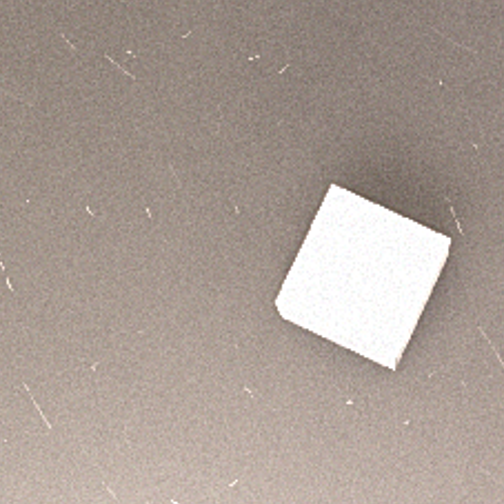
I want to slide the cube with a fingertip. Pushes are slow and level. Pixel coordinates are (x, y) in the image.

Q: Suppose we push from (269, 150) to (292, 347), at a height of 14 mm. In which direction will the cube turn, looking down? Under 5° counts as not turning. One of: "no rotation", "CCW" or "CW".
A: CCW
